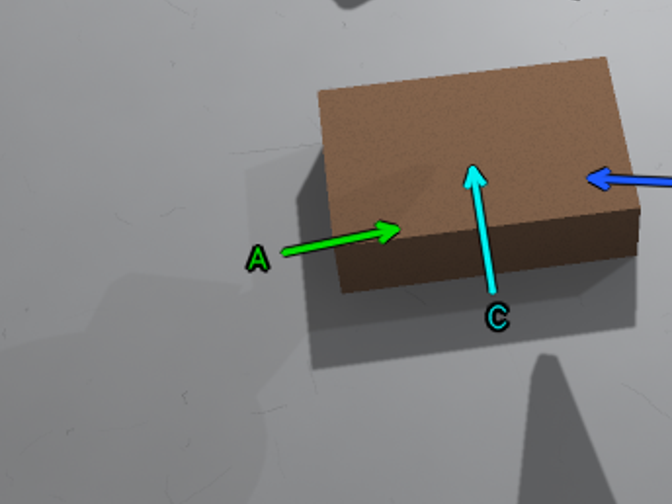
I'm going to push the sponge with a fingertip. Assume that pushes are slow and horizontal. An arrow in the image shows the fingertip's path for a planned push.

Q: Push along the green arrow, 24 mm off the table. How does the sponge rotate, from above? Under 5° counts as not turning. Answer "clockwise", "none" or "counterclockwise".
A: counterclockwise
